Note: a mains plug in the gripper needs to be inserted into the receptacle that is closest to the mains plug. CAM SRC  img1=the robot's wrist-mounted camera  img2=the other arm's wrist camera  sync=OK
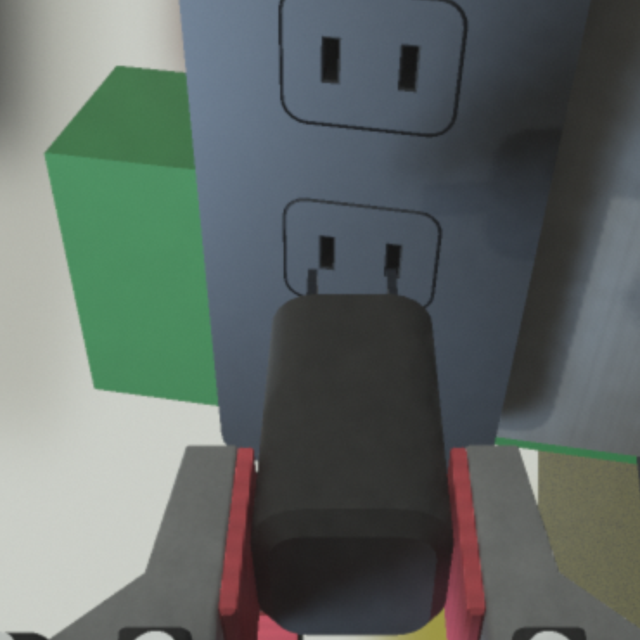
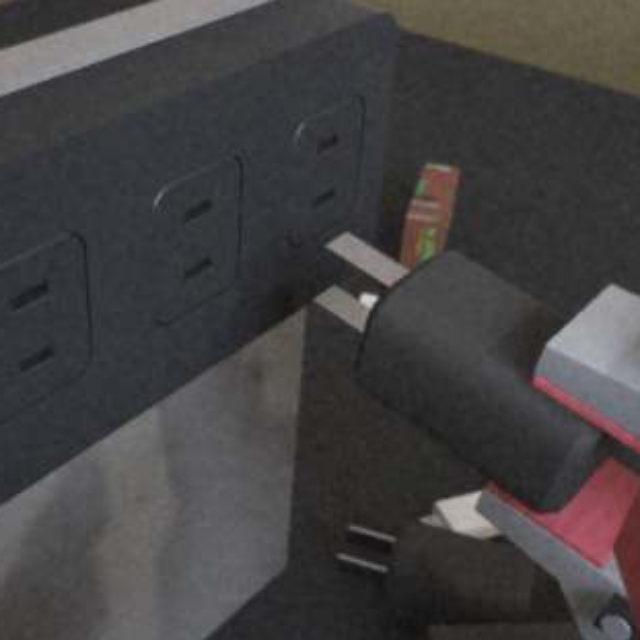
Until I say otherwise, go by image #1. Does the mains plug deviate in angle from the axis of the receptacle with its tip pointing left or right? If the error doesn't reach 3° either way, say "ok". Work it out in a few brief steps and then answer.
Tip at (352, 282)
50 mm back along its center line: (352, 542)
If it were straight, that would be at (289, 537)
The difference has a component of 61.6 px right
At about 8.19 px/mm, that's 61.6 / 8.19 = 7.5 mm
Its rear end leans asin(7.5 / 50) = 9° that way, so its tip points left
Answer: Left

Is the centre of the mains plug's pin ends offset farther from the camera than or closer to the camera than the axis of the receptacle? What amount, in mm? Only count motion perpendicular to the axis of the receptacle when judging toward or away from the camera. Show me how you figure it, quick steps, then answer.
Image #1: tip at (352, 282), receptacle at (360, 257)
Image #2: tip at (327, 268), receptacle at (198, 241)
Let g be the gap along the axis, d the offset away from image #1's camera, and s the offset to the right in image #1
s ≈ -0.3 mm
In image #1 it looks 4.4 mm out along the axis: 0.62 g + 0.79 d = 4.4
In image #2 it looks 23.2 mm out along the axis: 0.81 g - 0.5 d + 0.31 s = 23.2
Solving: g = 21.7 mm, d = -11.5 mm
Answer: 11.5 mm closer
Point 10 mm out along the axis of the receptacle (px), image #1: (352, 290)
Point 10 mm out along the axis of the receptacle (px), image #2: (238, 261)
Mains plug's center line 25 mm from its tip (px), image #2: (440, 341)
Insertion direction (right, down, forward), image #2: [-0.73, -0.39, 0.56]
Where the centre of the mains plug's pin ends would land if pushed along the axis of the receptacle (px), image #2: (239, 226)
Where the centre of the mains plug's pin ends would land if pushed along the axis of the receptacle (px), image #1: (370, 208)

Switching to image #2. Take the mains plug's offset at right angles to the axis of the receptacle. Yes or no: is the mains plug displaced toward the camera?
No
